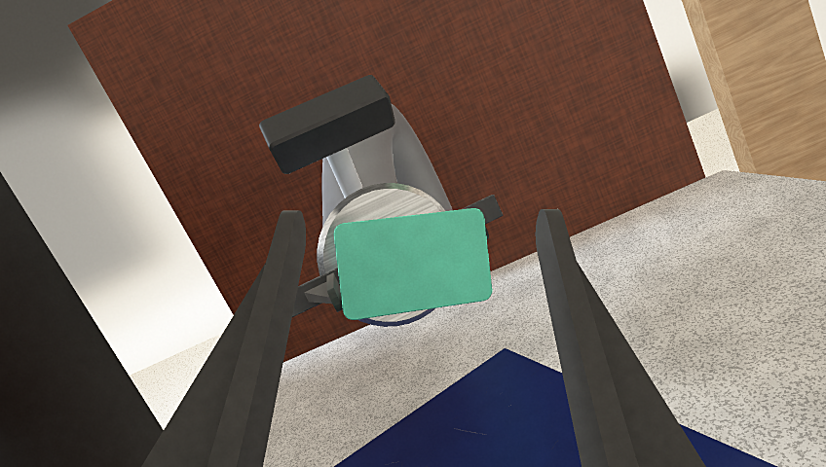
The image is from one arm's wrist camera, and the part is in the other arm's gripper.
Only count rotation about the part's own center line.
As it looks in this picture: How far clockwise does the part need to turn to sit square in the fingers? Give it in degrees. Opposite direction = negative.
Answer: -18.3
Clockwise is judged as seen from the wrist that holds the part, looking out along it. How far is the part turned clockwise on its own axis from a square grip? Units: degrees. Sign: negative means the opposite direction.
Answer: -18.3
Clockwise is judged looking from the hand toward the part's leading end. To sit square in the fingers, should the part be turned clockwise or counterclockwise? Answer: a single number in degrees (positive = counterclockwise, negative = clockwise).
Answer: -18.3
